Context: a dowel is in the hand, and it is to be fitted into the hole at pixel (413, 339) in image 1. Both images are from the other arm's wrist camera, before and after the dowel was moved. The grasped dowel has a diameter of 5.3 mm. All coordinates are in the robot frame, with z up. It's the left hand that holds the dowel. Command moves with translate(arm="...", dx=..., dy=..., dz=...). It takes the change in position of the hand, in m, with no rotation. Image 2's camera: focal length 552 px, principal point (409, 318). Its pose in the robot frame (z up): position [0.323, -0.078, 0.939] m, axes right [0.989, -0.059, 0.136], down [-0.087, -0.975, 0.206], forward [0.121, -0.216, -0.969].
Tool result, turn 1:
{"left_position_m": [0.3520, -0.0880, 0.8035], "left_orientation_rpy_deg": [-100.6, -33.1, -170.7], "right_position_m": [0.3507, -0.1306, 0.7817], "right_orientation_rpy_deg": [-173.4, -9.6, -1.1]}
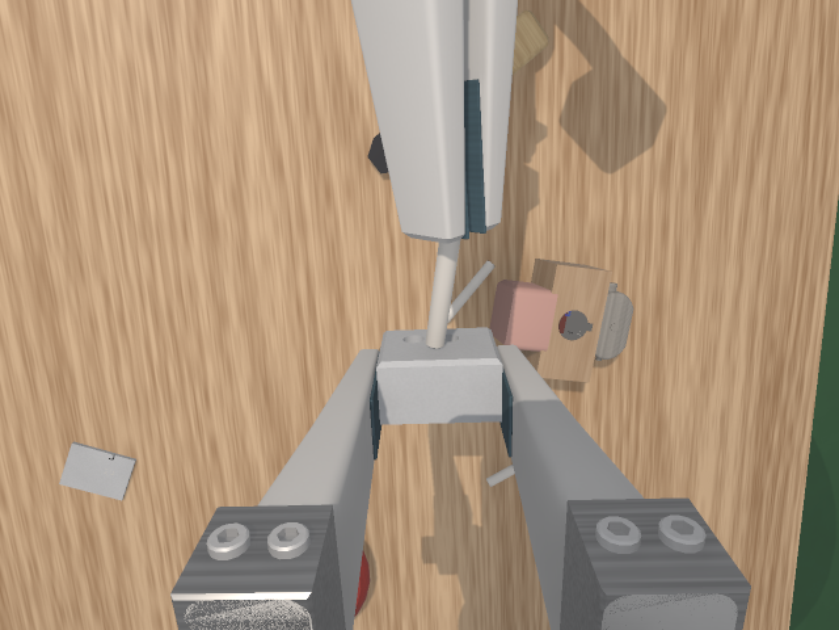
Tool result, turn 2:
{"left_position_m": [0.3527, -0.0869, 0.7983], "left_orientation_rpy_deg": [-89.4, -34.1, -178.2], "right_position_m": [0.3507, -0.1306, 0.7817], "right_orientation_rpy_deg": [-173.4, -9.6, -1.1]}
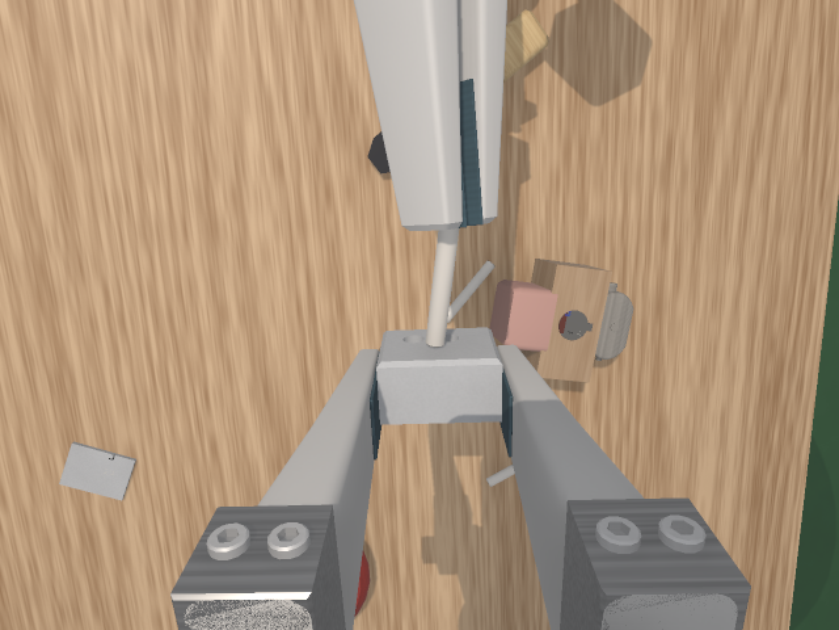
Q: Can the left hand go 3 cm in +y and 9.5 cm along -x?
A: translate(arm="left", dx=-0.0950, dy=0.0300, dz=0.0000)
